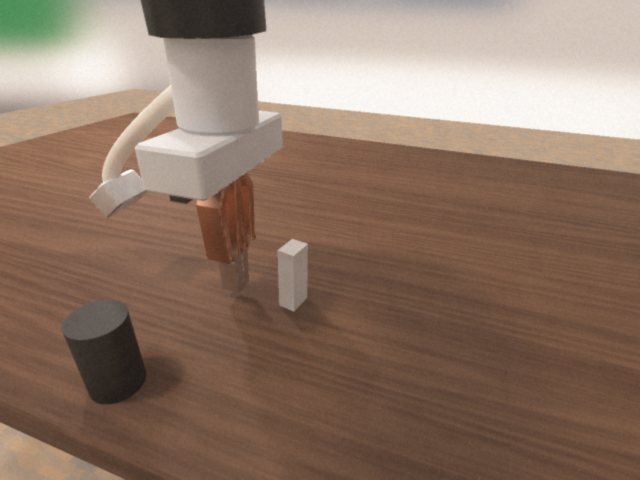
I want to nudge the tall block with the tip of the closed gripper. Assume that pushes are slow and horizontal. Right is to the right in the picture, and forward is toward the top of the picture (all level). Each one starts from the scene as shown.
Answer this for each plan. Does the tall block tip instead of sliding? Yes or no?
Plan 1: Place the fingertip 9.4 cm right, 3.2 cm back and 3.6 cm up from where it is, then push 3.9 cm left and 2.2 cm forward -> Yes
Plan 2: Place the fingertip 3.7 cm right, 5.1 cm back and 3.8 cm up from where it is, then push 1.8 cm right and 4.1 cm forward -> Yes
